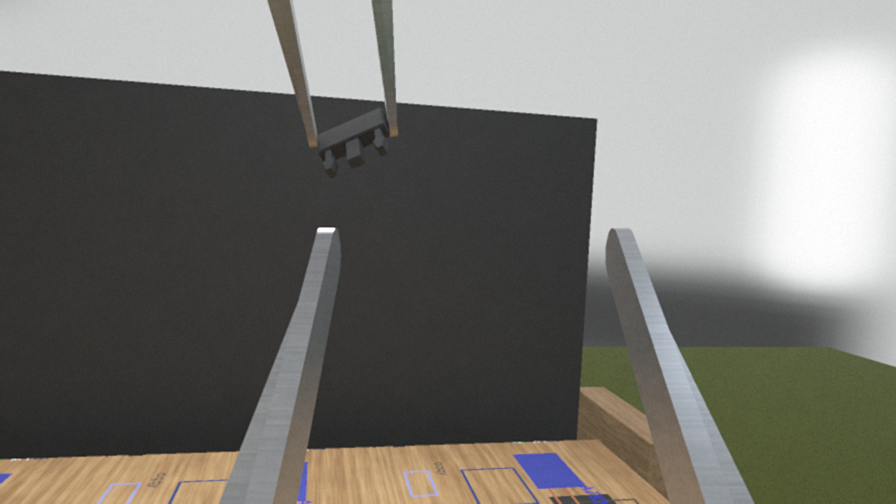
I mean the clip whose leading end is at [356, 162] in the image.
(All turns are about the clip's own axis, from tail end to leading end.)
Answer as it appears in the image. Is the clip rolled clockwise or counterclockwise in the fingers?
counterclockwise

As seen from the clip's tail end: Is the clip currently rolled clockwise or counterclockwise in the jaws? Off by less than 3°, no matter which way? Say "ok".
clockwise

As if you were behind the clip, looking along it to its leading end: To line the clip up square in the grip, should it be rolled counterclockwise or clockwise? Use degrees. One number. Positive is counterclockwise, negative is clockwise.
17
